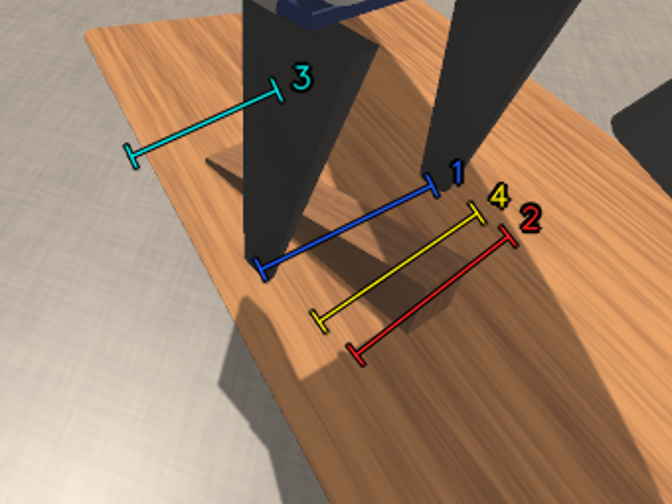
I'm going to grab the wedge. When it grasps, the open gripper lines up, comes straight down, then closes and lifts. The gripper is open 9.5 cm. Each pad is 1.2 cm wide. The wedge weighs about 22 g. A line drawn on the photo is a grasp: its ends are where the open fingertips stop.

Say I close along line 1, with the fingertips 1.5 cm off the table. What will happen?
It's held firmly, and lifts cleanly.
